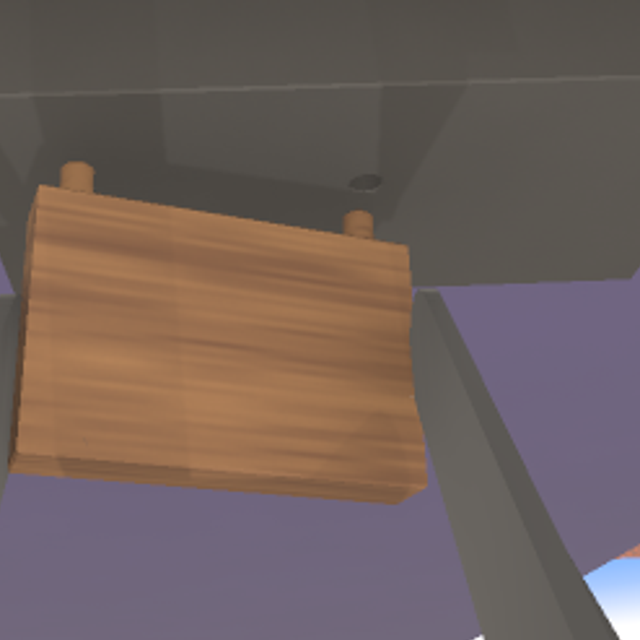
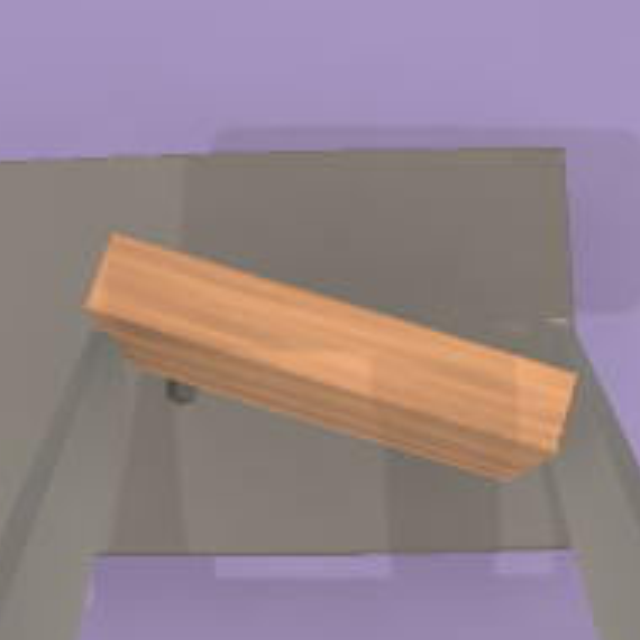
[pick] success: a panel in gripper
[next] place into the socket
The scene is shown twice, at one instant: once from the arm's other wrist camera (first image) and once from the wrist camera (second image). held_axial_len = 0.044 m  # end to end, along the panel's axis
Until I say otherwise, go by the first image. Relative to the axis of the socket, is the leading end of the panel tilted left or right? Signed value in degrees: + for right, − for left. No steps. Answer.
+2
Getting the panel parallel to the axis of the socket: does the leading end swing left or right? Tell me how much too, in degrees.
Left, 2 deg
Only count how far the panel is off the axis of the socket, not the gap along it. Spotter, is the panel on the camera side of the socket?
Yes
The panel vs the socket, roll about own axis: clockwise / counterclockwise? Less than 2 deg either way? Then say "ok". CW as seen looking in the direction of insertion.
Clockwise
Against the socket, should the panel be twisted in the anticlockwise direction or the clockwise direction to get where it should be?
anticlockwise
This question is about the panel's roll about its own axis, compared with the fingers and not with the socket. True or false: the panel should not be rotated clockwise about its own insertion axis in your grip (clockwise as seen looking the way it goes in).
True
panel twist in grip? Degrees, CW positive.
+18°
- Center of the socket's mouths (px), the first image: [224, 188]
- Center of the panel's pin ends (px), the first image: [223, 192]
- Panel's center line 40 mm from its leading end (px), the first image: [223, 453]
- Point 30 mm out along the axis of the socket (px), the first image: [233, 374]
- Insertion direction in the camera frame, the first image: [-0.06, -0.90, 0.43]
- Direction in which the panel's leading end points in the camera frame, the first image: [-0.02, -0.90, 0.43]
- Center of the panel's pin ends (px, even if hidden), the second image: [328, 401]
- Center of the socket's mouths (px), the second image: [327, 385]
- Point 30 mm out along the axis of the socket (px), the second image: [318, 344]
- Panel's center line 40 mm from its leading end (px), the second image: [330, 346]
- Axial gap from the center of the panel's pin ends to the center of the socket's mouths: 0.002 m
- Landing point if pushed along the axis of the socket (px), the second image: [329, 403]
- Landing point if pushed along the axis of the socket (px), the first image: [222, 179]
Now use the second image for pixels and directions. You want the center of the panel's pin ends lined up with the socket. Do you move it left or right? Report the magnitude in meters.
0.000 m
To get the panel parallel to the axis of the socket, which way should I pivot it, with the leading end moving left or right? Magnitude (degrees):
Right, 2 deg
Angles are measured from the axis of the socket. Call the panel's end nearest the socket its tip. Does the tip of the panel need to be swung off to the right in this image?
Yes.
